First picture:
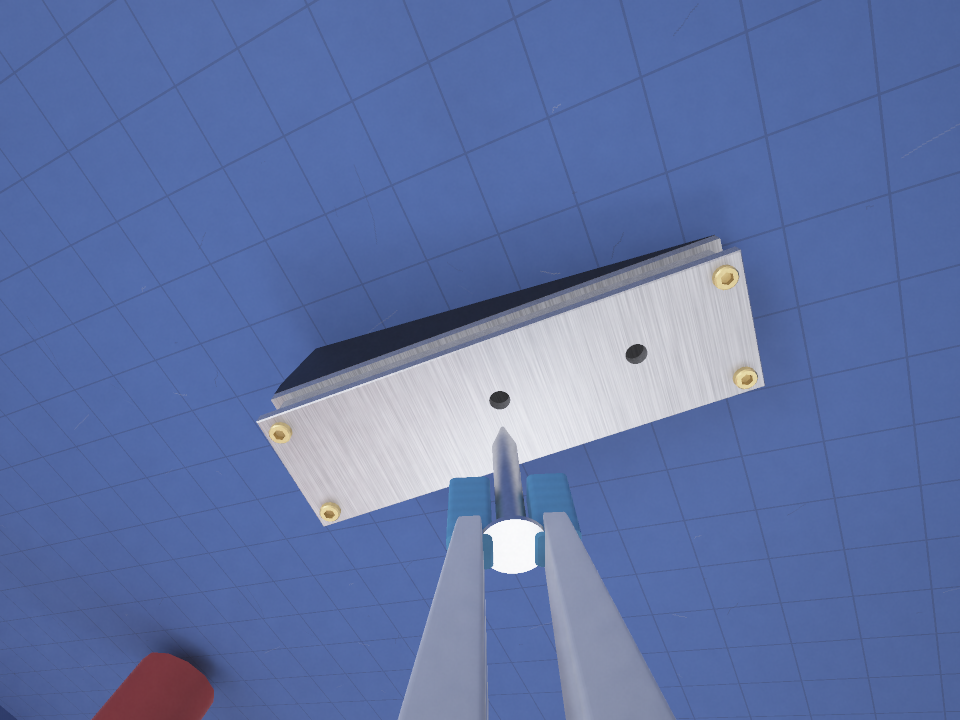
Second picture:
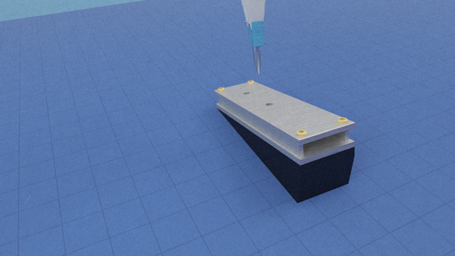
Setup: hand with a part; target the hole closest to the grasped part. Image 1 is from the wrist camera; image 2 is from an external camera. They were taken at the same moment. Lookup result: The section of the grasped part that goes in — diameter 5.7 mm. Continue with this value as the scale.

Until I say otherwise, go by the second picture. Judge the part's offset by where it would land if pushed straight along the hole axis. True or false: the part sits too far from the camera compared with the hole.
False
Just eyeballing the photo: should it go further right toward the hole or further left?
It should go further right.
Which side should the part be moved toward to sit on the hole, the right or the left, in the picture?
right
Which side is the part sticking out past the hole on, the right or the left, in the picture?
left
